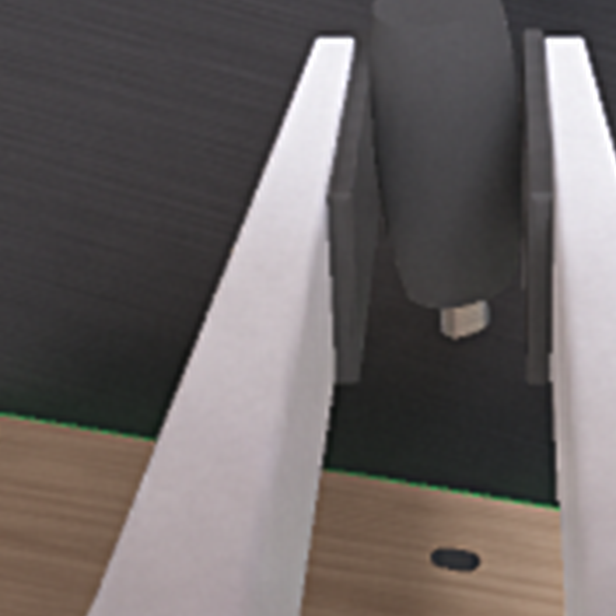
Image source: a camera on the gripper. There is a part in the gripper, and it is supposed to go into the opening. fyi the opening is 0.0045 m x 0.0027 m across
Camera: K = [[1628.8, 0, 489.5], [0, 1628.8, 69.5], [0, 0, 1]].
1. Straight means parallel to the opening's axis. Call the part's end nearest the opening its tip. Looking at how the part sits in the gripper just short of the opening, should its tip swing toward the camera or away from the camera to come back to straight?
Its tip should swing 10° toward the camera.
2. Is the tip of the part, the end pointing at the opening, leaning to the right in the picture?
Yes
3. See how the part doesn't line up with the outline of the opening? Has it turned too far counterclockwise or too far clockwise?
counterclockwise
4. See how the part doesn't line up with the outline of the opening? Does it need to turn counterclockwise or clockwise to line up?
clockwise
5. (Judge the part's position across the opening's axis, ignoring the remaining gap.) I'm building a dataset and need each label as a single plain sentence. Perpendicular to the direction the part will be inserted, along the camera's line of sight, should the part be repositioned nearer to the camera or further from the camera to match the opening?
It should be repositioned nearer to the camera.
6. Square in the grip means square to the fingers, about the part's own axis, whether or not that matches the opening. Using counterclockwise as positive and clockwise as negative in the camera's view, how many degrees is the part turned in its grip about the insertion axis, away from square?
+23°
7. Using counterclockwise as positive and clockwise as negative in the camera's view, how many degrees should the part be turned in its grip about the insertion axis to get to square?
-23°
